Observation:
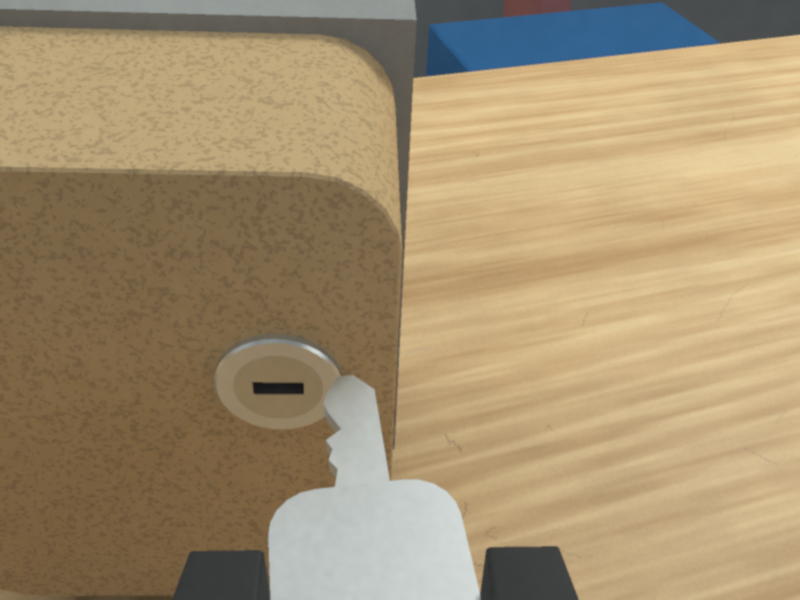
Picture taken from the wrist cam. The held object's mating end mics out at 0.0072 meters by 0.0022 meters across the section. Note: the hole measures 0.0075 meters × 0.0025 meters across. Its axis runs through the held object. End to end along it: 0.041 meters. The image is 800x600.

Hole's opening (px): [278, 388]
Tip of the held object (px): [345, 381]
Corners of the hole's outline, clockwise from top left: [252, 381], [303, 382], [304, 394], [253, 393]
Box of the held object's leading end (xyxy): [337, 375, 353, 387]
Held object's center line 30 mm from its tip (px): [372, 576]
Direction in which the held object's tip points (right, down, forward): [-0.14, -0.65, 0.75]
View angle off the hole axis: 46°
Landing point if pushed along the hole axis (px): [346, 350]

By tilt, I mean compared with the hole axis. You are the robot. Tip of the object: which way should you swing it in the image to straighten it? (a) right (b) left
a

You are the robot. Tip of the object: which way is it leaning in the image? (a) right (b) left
b

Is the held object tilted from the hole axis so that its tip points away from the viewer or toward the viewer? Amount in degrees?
0°

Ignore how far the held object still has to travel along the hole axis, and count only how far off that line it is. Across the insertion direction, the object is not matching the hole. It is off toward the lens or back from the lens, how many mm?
Toward the lens, 8.6 mm.
